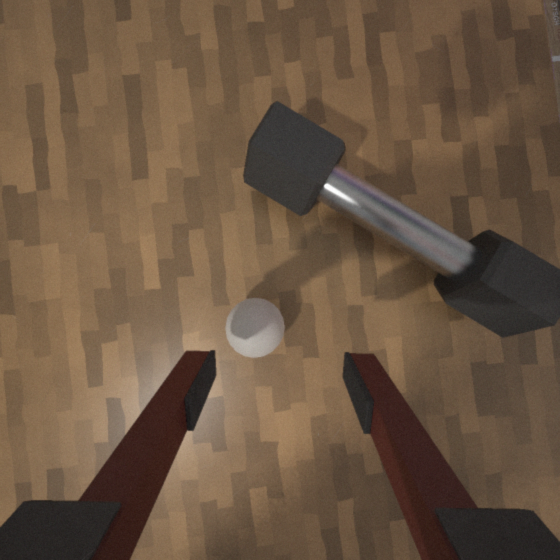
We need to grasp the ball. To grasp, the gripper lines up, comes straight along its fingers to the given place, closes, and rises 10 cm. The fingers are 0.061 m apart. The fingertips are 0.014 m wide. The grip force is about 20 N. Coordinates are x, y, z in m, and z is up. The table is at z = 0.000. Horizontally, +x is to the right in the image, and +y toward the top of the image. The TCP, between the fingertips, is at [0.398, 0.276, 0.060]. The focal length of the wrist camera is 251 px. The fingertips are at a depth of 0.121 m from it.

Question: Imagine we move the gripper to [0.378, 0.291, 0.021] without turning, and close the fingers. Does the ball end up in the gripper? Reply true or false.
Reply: true

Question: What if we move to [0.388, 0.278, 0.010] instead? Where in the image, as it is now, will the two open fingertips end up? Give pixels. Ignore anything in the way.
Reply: [220, 336] and [310, 337]

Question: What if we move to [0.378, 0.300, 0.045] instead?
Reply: [186, 309] and [298, 311]
